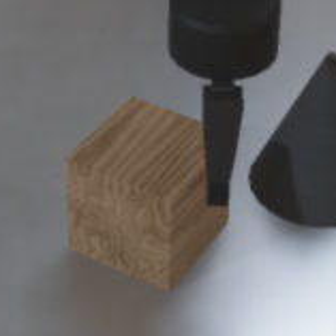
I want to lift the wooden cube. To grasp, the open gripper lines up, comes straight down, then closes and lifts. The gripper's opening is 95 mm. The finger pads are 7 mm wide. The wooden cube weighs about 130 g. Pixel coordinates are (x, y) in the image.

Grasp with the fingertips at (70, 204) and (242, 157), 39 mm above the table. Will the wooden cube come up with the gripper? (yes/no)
yes
